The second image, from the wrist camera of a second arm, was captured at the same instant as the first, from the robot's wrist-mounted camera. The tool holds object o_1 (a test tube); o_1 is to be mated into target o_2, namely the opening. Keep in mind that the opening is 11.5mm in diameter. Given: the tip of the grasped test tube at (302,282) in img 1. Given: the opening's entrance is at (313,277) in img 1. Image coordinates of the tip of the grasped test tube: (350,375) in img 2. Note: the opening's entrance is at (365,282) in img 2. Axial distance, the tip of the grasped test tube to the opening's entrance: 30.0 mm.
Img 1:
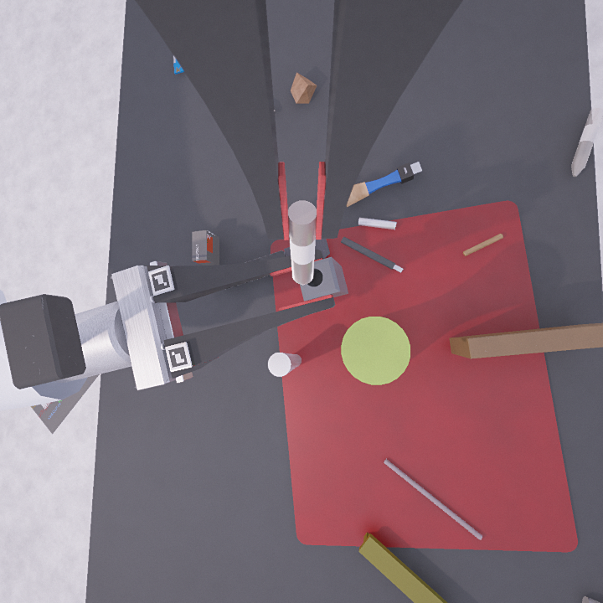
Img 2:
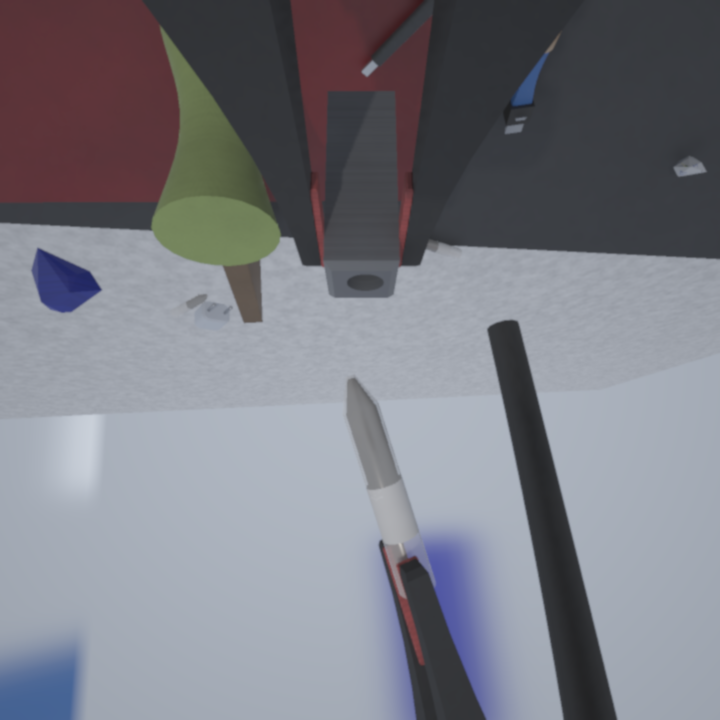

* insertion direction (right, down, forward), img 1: [0.21, 0.00, 0.98]
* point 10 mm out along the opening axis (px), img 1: (310,276)
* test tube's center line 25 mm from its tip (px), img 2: (376,459)

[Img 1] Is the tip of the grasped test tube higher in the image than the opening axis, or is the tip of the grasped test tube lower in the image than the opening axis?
lower

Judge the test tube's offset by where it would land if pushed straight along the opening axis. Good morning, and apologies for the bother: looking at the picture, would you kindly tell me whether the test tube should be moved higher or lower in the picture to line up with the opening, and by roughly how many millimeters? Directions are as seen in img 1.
Higher, by 4.7 mm
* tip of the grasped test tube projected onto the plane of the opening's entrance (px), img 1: (313,285)
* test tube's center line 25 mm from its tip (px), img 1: (302,261)

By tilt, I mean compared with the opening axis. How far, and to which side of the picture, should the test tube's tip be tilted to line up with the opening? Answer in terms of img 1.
11° to the right

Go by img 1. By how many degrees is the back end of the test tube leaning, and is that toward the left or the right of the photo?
11°, toward the right.

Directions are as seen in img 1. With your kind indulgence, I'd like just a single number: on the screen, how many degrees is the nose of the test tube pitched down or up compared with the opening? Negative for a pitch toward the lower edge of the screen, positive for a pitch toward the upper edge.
-21°
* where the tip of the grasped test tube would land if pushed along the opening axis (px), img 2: (350,280)
